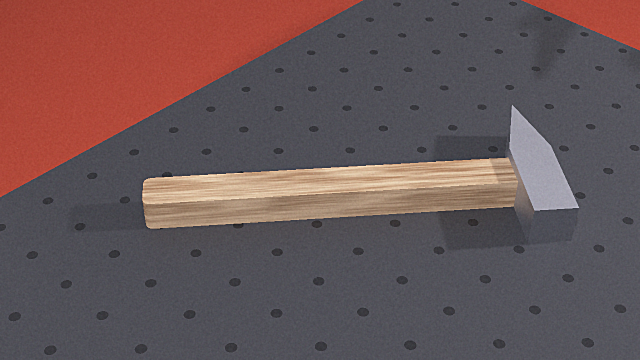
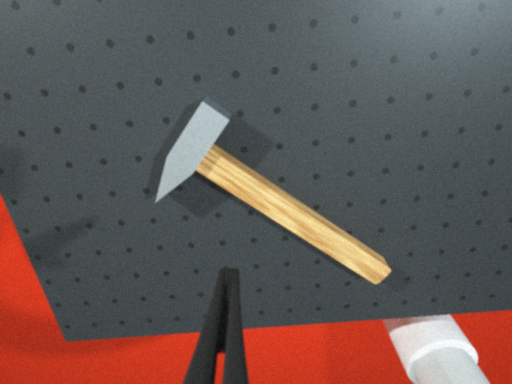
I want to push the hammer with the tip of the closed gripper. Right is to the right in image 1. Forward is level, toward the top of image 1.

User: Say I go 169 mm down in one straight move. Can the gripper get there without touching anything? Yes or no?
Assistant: Yes
